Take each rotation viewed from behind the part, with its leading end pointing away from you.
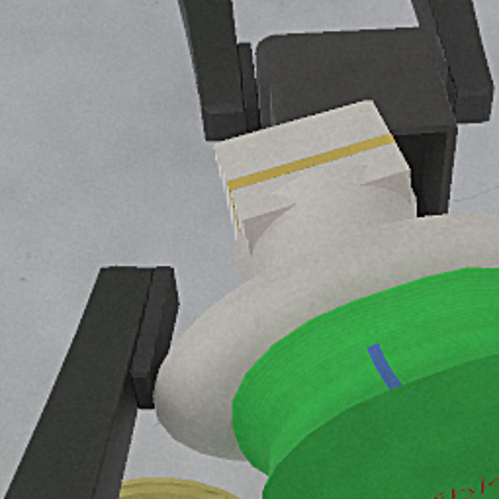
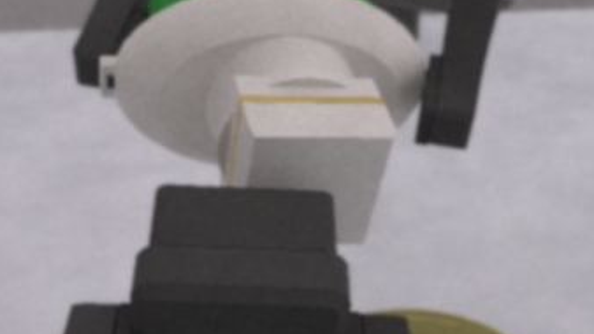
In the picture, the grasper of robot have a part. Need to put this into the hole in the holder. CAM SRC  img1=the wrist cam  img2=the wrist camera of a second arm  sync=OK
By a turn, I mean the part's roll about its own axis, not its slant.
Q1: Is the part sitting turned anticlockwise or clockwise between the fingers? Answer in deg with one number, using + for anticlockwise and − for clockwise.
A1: 5

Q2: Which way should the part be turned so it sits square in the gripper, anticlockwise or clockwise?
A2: Clockwise
